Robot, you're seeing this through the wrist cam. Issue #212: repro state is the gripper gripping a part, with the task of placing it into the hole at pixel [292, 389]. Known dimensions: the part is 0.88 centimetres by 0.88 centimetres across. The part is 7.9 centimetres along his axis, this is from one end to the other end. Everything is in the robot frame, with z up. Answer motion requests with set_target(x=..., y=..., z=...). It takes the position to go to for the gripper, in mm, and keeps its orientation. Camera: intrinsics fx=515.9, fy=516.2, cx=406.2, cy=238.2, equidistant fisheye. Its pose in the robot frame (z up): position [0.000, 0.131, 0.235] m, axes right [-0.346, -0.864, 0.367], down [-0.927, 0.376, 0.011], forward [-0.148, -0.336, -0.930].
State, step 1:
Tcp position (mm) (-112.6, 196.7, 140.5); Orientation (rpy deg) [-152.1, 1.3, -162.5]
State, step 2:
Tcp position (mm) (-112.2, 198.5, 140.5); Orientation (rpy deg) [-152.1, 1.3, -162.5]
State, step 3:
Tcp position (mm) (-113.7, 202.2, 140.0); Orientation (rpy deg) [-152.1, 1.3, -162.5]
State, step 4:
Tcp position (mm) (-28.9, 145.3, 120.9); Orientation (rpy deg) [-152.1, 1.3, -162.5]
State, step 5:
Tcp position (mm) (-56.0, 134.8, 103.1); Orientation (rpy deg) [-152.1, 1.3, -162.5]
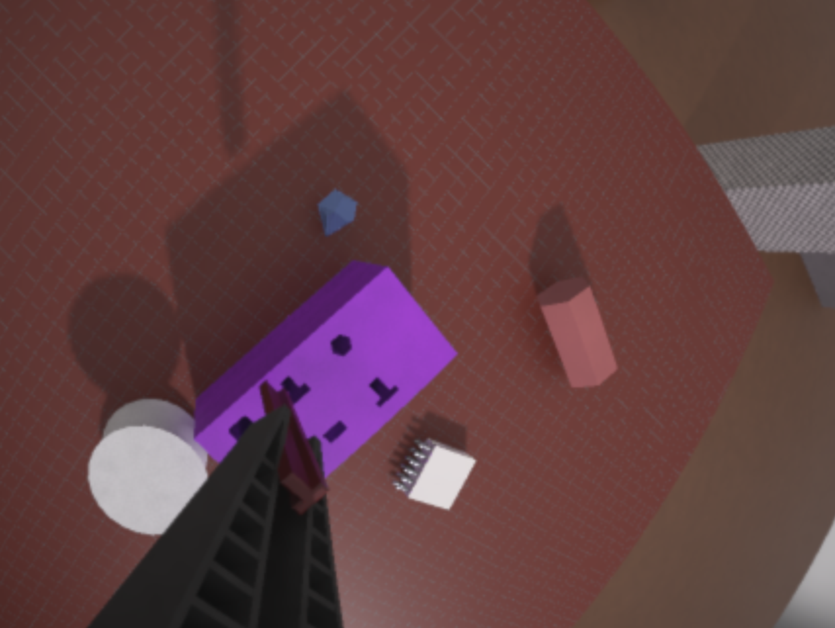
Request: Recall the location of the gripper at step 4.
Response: (-28.9, 145.3, 120.9)
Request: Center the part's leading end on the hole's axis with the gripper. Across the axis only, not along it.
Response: set_target(x=-61.7, y=127.1, z=103.1)
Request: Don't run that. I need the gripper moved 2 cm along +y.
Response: set_target(x=-56.0, y=154.8, z=103.1)
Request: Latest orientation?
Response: [-152.1, 1.3, -162.5]
